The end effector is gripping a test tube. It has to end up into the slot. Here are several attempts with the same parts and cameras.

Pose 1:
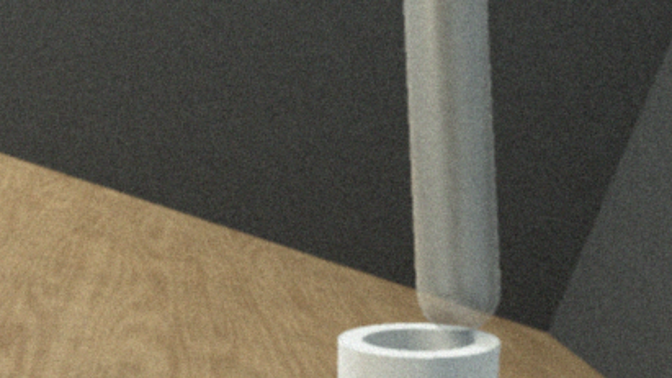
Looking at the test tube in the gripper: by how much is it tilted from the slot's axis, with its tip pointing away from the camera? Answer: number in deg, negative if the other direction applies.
-20
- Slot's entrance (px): [418, 339]
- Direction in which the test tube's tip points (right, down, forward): [0.04, 1.00, -0.03]
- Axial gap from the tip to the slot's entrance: 0 mm

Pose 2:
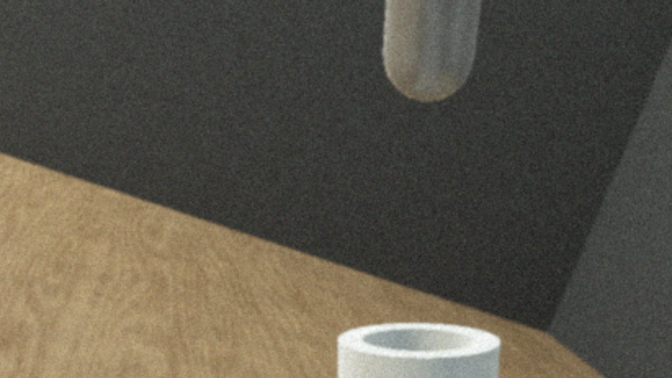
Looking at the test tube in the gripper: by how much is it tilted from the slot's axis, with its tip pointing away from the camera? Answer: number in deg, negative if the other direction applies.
16
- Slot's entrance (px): [418, 339]
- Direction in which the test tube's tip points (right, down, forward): [-0.04, 0.82, 0.57]
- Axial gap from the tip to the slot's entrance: 23 mm

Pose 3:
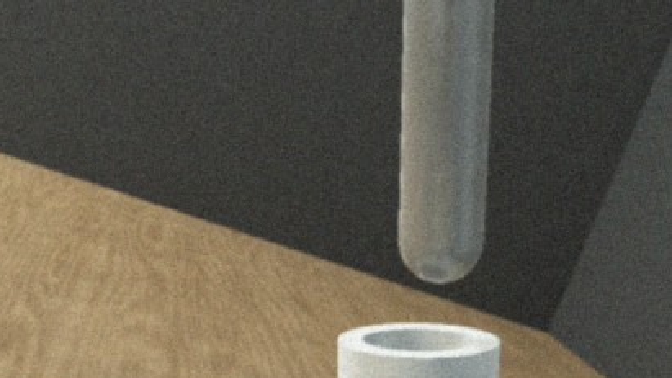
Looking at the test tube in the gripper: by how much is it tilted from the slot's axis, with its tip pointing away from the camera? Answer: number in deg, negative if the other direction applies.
0
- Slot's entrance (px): [418, 339]
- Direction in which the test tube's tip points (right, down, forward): [0.00, 0.95, 0.31]
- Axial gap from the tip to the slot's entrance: 5 mm

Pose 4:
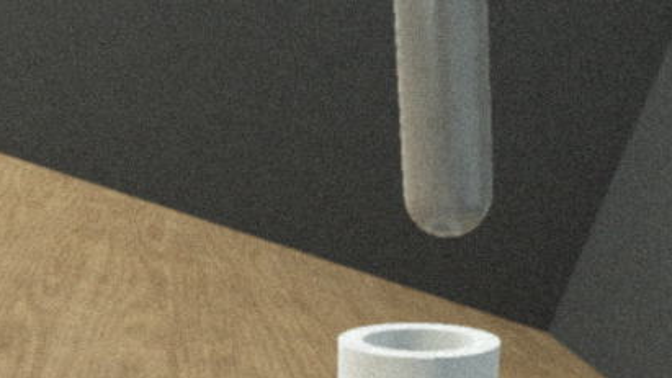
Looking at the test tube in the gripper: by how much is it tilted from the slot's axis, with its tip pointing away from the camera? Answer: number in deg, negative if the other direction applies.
-3
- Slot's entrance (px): [418, 339]
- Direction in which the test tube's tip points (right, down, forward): [0.07, 0.96, 0.26]
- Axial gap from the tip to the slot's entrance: 10 mm
